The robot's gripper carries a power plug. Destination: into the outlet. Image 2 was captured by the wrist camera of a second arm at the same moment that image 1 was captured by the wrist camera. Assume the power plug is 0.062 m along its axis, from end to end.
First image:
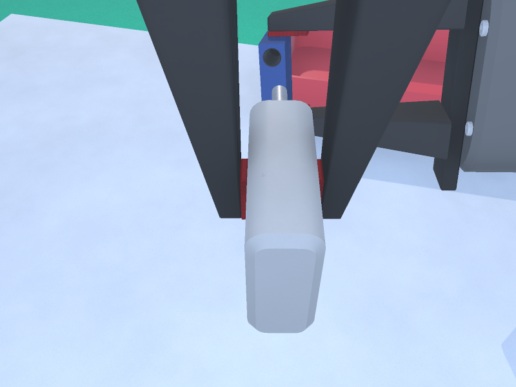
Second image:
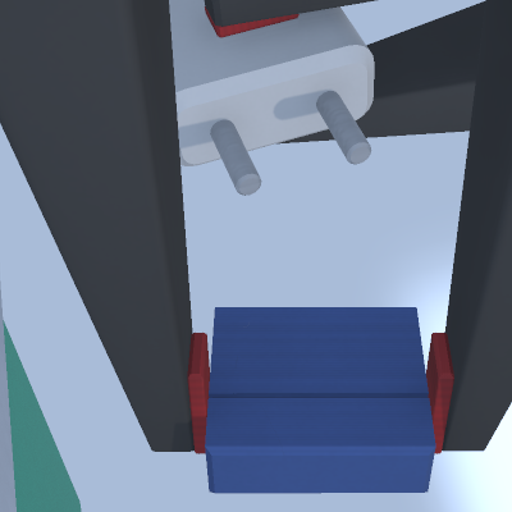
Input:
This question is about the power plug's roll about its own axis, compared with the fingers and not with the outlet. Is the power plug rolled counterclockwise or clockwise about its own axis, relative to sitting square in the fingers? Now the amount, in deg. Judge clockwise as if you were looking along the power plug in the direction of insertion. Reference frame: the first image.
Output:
0 degrees
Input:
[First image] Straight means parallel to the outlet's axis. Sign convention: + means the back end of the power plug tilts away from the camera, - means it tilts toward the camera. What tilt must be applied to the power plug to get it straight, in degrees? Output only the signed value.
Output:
-16
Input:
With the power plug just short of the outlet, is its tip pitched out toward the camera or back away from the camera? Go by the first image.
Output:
Out toward the camera
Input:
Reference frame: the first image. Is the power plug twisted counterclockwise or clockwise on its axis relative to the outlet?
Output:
clockwise
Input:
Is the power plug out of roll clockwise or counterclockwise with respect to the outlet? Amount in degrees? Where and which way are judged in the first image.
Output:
5 degrees clockwise
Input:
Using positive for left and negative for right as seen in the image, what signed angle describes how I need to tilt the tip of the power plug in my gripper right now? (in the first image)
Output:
-12°
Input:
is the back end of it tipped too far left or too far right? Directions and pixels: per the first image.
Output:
right
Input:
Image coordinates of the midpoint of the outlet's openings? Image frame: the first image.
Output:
(273, 84)
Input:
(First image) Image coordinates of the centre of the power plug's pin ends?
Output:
(278, 117)
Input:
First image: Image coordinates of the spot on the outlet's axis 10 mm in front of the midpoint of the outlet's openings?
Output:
(270, 92)
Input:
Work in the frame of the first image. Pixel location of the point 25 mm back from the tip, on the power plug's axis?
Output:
(279, 175)
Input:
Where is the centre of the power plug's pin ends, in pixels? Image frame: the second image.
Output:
(305, 170)
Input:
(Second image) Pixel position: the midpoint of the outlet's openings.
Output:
(315, 331)
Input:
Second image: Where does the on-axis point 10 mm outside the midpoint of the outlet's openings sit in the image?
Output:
(313, 285)
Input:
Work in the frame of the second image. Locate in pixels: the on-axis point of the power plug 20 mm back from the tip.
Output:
(266, 98)
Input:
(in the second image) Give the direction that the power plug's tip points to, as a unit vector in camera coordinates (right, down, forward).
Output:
[0.33, 0.75, -0.57]
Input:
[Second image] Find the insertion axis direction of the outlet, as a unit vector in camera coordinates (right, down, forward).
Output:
[0.00, 0.73, -0.68]
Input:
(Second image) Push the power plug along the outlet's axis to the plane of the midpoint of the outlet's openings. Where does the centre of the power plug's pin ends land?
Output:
(308, 304)
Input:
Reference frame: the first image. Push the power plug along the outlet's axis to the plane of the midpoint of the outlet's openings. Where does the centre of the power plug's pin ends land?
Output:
(287, 86)
